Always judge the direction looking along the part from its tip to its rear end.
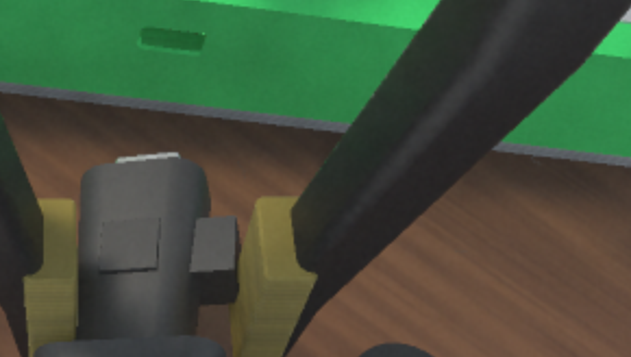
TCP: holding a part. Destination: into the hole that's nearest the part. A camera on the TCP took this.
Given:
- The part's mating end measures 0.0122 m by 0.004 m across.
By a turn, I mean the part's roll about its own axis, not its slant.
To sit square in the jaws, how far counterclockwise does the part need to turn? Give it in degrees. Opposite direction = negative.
15.6
